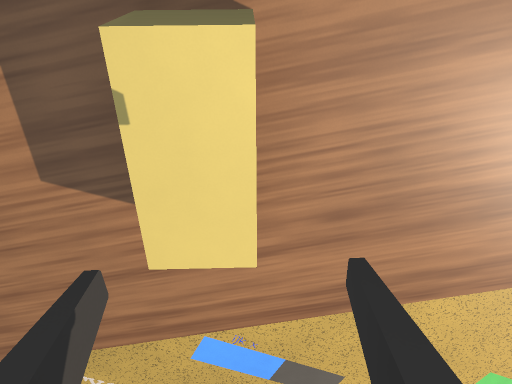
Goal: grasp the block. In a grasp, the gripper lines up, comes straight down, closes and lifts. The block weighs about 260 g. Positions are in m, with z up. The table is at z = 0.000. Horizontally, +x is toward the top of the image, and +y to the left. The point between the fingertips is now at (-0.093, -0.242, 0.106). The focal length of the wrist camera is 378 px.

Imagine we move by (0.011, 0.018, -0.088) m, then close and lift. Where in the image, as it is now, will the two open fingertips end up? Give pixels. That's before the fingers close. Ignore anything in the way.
(121, 134) and (271, 127)

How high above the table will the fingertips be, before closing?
0.018 m

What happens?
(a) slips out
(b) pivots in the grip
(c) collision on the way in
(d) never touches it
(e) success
e

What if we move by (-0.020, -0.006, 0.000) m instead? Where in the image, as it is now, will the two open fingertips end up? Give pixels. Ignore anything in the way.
(137, 327) and (358, 317)
